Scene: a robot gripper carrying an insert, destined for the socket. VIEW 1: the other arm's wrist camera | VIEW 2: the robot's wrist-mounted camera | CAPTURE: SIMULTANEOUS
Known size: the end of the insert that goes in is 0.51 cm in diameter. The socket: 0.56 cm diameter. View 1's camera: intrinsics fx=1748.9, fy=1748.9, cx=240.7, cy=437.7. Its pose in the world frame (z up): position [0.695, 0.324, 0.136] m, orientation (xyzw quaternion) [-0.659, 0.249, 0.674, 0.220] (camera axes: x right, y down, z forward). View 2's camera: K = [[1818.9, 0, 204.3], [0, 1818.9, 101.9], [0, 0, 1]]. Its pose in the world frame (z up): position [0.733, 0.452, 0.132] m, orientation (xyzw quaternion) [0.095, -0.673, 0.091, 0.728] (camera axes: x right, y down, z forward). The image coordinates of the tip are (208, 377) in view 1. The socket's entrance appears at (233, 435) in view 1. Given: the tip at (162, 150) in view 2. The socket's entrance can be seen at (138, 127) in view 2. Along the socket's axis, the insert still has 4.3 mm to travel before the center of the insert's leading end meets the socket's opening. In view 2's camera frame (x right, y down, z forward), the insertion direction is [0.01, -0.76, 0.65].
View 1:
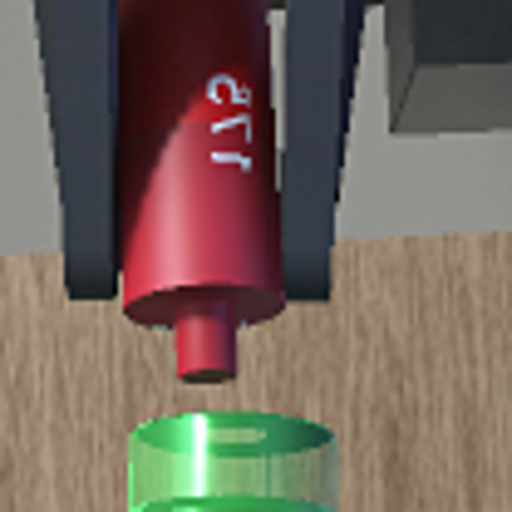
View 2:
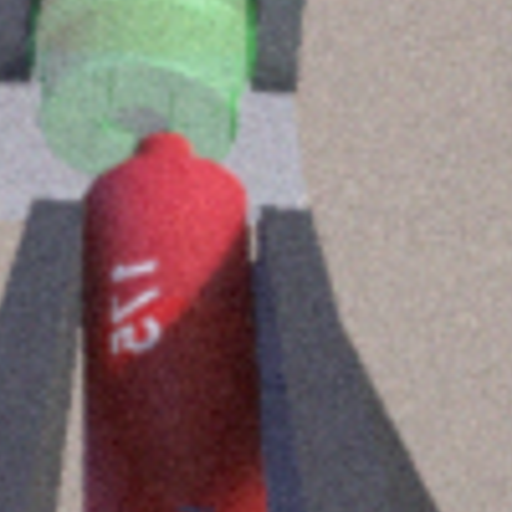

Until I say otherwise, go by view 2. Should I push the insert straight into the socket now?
Not yet. Swing the insert's back end 3° left, pivoting on its tip. Move the insert 2.1 mm left and 2.3 mm away from the camera. Then guide it straight in.
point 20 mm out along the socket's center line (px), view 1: (235, 206)
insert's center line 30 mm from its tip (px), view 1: (191, 37)
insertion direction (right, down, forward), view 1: [-0.01, 0.97, -0.23]
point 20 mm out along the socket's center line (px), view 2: (128, 324)
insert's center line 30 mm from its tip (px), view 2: (175, 473)
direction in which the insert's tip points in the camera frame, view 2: [-0.05, -0.75, 0.65]
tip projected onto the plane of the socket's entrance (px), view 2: (163, 110)
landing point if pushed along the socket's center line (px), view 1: (207, 428)
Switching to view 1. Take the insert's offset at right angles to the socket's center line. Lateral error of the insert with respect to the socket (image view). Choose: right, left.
Left
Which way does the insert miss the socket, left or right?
left
